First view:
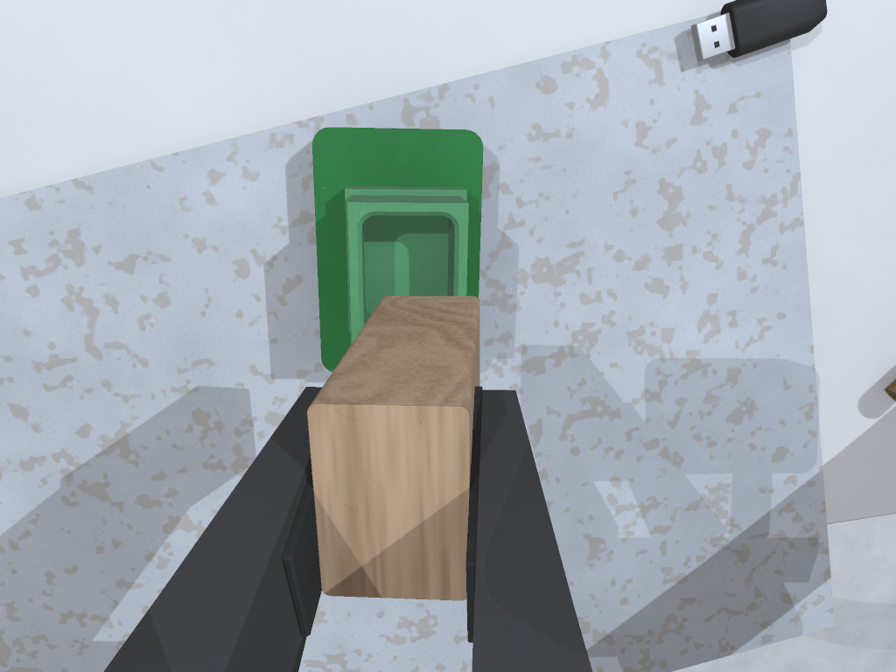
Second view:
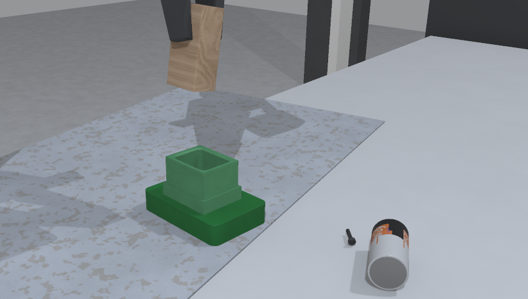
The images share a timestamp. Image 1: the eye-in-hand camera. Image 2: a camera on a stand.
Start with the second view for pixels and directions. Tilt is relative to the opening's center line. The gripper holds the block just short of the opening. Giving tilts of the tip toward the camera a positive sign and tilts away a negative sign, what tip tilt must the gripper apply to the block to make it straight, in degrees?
-6°
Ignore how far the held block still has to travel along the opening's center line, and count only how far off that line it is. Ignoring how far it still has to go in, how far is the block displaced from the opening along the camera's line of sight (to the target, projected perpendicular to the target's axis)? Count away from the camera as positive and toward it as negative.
+3.5 mm
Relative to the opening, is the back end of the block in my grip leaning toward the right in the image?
Yes
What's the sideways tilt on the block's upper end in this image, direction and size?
Right, 7°
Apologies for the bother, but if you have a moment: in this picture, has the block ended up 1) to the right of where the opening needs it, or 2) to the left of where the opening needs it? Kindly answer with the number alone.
2
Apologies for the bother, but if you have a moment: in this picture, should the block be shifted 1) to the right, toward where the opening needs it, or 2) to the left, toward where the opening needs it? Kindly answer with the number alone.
1
